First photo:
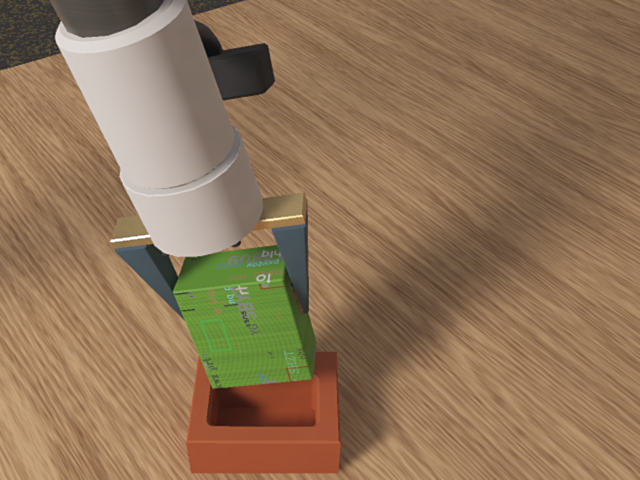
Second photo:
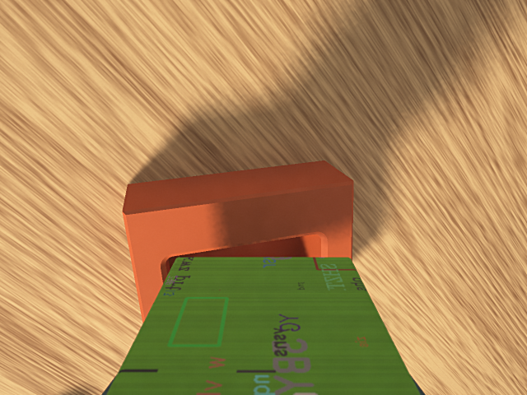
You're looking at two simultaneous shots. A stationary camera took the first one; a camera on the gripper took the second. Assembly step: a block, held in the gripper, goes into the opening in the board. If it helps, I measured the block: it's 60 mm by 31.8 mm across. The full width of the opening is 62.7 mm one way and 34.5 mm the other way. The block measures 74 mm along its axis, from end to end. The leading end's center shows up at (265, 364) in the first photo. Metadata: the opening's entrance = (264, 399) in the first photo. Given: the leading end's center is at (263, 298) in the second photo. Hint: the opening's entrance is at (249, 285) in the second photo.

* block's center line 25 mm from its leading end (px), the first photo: (254, 333)
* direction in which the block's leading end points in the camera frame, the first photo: [0.20, 0.80, 0.57]
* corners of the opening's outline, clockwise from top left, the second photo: (164, 260), (322, 235), (323, 307), (176, 335)
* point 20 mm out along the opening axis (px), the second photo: (260, 314)
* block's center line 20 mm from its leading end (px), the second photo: (263, 330)
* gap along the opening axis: 23 mm
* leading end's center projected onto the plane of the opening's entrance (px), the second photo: (250, 267)
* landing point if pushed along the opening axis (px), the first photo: (266, 388)

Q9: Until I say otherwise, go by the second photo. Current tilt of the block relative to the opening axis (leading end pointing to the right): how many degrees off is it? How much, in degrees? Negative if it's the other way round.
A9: +10.7

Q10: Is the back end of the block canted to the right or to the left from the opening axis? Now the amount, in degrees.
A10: 10.7 degrees left

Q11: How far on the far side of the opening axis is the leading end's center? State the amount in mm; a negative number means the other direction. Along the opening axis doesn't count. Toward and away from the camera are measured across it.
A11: -8

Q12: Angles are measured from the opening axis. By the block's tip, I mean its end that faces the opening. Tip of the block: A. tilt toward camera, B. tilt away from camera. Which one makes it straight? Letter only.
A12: A

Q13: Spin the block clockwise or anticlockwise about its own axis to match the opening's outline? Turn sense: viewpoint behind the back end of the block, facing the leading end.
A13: anticlockwise

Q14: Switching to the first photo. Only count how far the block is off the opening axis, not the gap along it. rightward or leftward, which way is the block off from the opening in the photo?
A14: rightward

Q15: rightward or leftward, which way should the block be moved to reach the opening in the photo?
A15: leftward

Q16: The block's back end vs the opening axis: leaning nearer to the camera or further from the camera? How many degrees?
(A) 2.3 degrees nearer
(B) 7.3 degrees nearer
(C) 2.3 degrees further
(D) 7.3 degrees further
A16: D

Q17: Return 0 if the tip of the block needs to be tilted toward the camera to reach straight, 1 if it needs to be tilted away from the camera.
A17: 1
